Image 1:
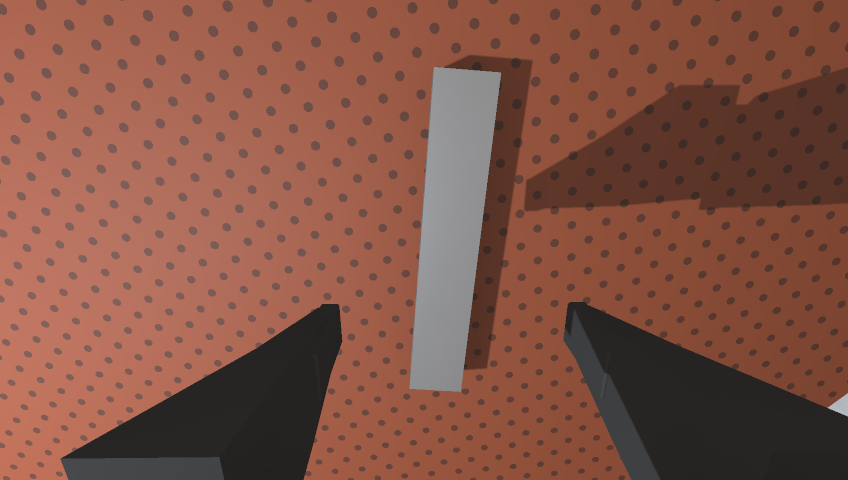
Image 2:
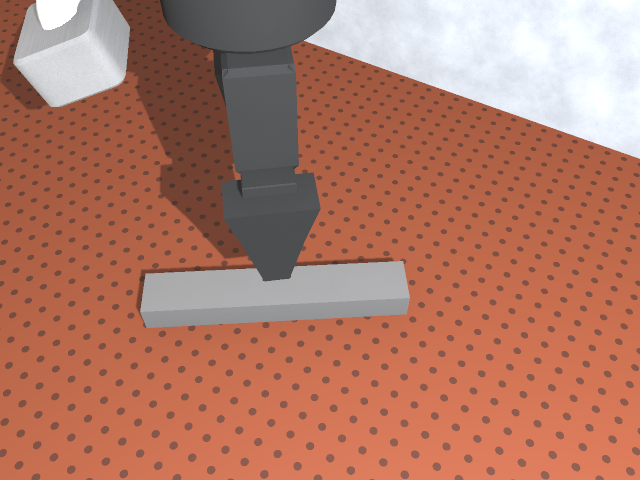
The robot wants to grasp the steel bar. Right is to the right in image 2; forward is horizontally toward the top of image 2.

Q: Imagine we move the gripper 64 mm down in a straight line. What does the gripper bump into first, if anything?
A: Nothing
